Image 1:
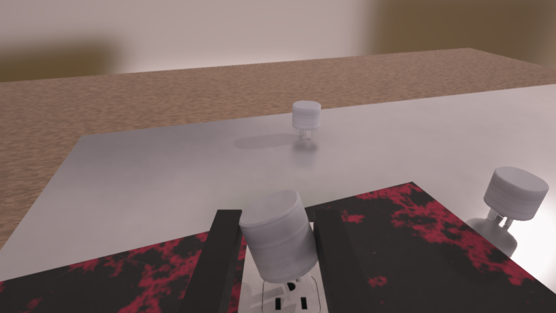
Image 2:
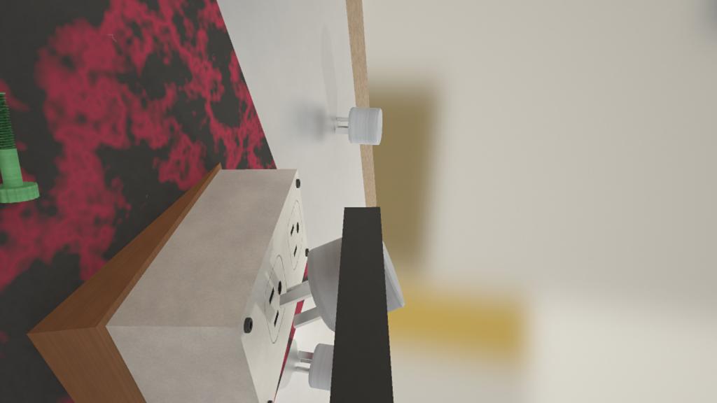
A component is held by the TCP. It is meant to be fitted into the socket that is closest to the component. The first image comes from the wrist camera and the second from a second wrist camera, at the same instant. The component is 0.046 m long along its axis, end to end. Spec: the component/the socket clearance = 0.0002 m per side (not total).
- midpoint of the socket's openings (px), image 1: (290, 295)
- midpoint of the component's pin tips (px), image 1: (300, 286)
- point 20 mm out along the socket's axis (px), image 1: (290, 263)
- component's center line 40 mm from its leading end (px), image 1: (273, 216)
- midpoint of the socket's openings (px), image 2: (276, 297)
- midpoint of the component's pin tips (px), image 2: (287, 303)
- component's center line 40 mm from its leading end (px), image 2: (375, 269)
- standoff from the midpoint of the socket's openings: 0.003 m
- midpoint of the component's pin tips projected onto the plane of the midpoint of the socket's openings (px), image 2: (279, 303)
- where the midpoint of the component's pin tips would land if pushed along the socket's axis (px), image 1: (300, 291)
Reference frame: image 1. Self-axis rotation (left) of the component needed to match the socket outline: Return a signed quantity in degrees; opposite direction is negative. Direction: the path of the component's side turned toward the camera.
-0.6
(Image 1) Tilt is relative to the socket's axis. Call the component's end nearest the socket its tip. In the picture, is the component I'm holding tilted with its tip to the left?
No
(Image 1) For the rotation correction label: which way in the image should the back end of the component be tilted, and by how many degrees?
Right, 19.8°
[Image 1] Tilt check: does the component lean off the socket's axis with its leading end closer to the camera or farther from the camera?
closer
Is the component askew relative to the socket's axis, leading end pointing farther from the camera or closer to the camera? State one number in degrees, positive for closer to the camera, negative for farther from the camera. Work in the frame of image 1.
8.9
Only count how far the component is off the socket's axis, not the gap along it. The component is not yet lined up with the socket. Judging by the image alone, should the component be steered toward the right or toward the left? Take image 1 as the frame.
Toward the left
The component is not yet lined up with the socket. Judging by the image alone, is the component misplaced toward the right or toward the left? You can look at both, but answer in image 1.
Toward the right
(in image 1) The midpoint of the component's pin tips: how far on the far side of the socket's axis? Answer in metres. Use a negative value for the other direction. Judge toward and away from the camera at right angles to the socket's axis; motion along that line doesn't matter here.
0.002
